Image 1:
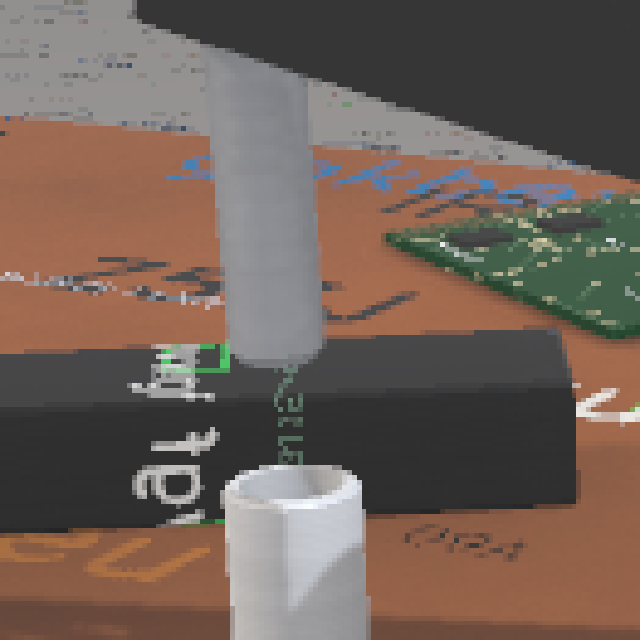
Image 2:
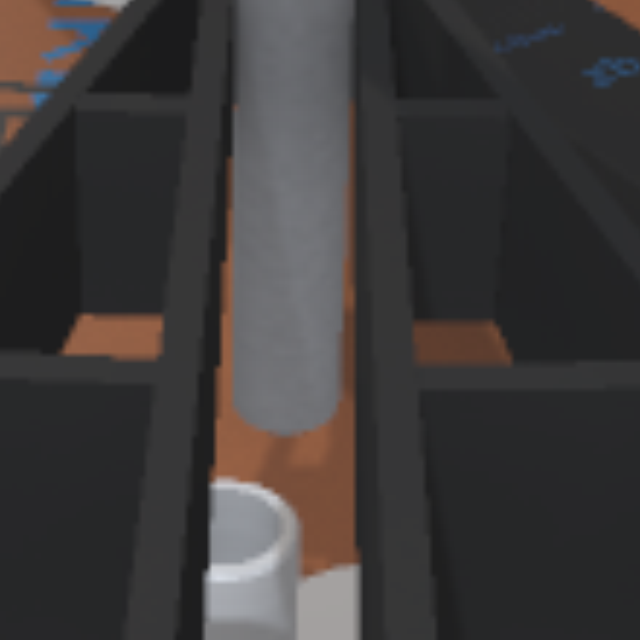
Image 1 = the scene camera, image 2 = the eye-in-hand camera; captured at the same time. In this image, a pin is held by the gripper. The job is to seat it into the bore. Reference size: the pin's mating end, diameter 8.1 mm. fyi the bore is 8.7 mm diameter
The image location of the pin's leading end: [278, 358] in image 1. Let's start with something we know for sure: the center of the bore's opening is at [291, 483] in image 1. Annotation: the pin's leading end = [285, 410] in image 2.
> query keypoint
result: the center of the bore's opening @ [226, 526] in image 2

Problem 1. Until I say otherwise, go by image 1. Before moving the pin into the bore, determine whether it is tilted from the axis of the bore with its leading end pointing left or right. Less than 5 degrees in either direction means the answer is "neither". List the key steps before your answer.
Leading end at [278, 358]
20 mm back along its center line: [258, 121]
If it were straight, that would be at [262, 121]
The difference has a component of 3.8 px left
At about 12.4 px/mm, that's 3.8 / 12.4 = 0.3 mm
Its rear end leans asin(0.3 / 20) = 1° that way, so its leading end points right
So: neither
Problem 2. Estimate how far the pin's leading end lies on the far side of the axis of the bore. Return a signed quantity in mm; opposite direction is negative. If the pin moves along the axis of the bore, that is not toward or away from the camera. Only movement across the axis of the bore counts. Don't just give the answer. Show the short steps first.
Image 1: leading end at [278, 358], bore at [291, 483]
Image 2: leading end at [285, 410], bore at [226, 526]
Let g be the gap along the axis, d the offset away from image 1's camera, and s the offset to the right in image 1
s ≈ -0.4 mm
In image 1 it looks 10.5 mm out along the axis: 0.95 g + 0.31 d = 10.5
In image 2 it looks 4.5 mm across the axis (right is positive): 0.84 d + 0.54 s = 4.5
Solving: g = 9.2 mm, d = 5.6 mm
So: 5.6
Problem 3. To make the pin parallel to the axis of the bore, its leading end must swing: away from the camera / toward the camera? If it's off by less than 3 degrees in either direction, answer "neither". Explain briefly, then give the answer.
If it were straight, the pin would be seen about 74° from end-on
It's seen about 75° from end-on
Its rear end leans 75 - 74 = 1° away from the camera, so its leading end points toward the camera
So: neither
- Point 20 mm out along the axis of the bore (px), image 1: [276, 248]
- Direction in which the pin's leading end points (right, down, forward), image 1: [0.04, 0.93, 0.37]
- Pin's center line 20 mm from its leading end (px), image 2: [290, 197]
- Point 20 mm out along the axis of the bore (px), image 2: [226, 330]
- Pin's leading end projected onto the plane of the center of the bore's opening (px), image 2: [283, 496]
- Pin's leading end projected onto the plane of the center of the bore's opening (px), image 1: [285, 463]
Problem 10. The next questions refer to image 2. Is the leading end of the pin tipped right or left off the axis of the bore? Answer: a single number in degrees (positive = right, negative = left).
0
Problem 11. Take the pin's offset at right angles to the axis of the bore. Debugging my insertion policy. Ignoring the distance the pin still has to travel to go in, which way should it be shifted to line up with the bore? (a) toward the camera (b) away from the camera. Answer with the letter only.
a
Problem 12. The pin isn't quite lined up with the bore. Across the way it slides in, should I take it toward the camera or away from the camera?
toward
